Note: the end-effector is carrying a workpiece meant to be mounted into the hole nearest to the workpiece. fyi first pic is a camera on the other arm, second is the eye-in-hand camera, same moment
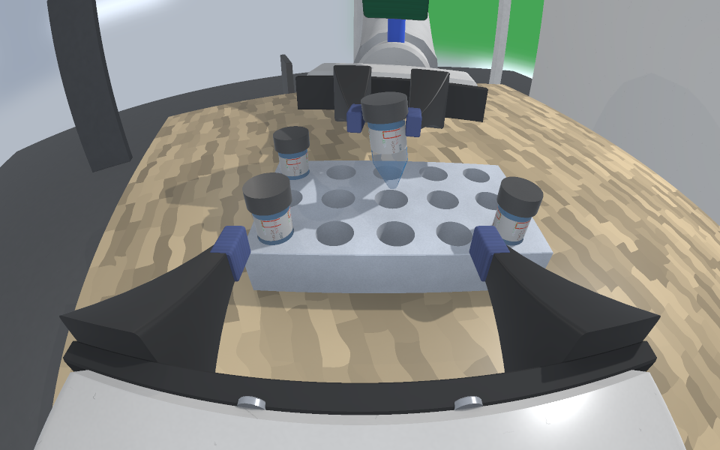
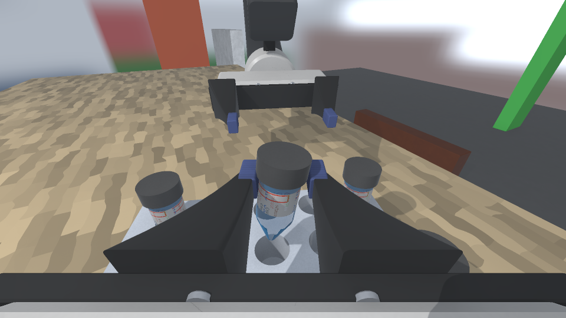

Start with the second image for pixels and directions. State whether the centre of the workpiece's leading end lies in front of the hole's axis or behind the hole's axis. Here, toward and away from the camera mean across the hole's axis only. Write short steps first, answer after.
The second image: bottom at (271, 236), hole at (272, 248)
The first image: bottom at (392, 186), hole at (391, 198)
Let g be the gap along the axis, d the offset away from the second image's camera, and s the offset to the right in the second image
s ≈ -0.2 mm
In the second image it looks 6.0 mm out along the axis: 0.57 g + 0.82 d = 6.0
In the first image it looks 6.8 mm out along the axis: 0.83 g - 0.56 d - 0.03 s = 6.8
Solving: g = 8.9 mm, d = 1.1 mm
=> Behind
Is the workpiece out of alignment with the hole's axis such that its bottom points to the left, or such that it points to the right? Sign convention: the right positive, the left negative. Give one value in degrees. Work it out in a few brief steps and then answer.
Bottom at (271, 236)
50 mm back along its center line: (284, 159)
If it were straight, that would be at (267, 158)
The difference has a component of 16.3 px to the right
At about 2.39 px/mm, that's 16.3 / 2.39 = 6.8 mm
Its top leans asin(6.8 / 50) = 8° that way, so its bottom points to the left
=> -8
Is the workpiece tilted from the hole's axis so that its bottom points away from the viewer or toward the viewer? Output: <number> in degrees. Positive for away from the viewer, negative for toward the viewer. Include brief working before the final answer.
If it were straight, the workpiece would be seen about 38° from end-on
It's seen about 38° from end-on
Its top leans 38 - 38 = 0°
=> 0
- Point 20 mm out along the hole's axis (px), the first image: (393, 169)
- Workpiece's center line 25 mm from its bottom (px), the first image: (389, 147)
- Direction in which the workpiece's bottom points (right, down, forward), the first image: [0.13, 0.77, 0.62]
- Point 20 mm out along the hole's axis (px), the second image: (271, 224)
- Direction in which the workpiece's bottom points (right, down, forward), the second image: [-0.14, 0.84, 0.52]
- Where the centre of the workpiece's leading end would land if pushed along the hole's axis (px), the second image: (271, 247)
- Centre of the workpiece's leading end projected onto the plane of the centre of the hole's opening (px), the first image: (391, 199)
